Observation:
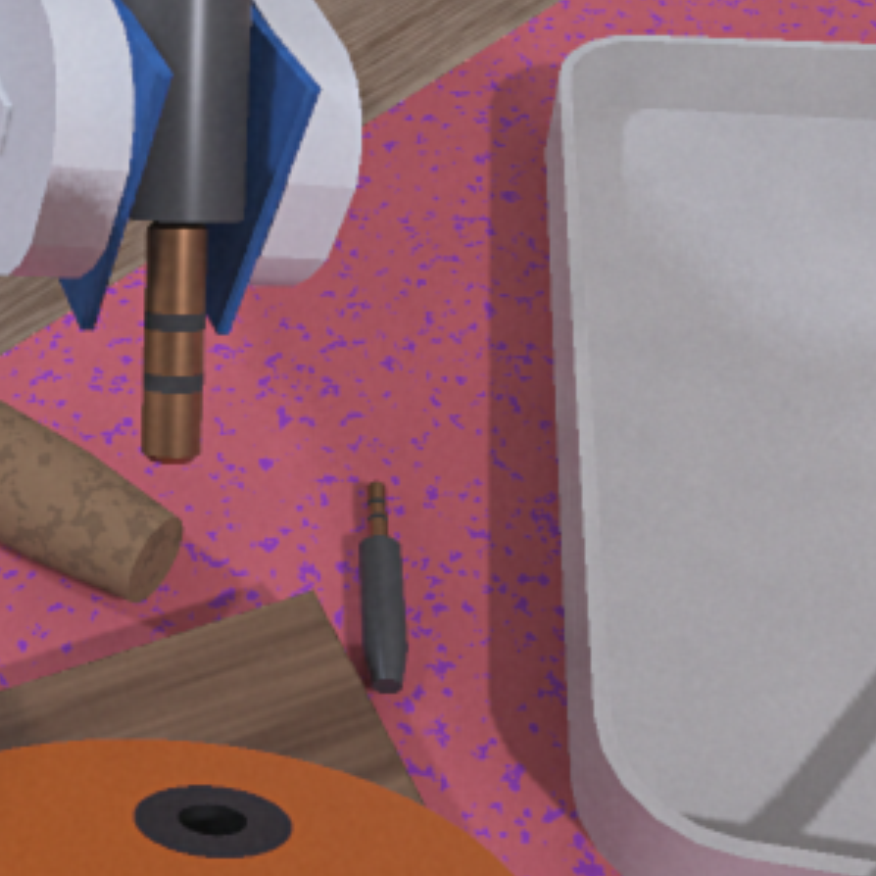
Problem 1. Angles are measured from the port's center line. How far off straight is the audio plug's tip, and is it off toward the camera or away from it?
2°, away from the camera
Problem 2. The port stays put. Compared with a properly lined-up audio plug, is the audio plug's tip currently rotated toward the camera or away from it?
The tip is rotated 2° away from the camera.
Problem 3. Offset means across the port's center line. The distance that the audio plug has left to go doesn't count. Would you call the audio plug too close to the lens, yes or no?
No
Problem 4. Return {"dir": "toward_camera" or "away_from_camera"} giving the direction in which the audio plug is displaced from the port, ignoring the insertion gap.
{"dir": "away_from_camera"}
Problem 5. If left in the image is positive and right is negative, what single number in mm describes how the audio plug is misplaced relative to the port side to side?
+2.9 mm
